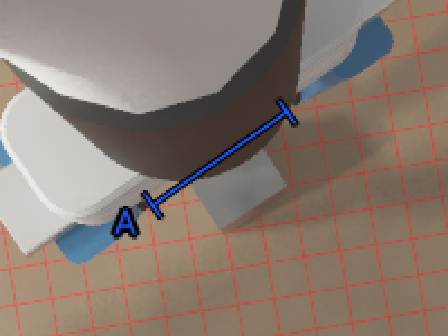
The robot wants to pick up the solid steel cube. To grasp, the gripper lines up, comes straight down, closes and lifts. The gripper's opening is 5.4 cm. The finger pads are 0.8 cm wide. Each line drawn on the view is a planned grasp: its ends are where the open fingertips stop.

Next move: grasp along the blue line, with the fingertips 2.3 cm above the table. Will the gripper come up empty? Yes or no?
No
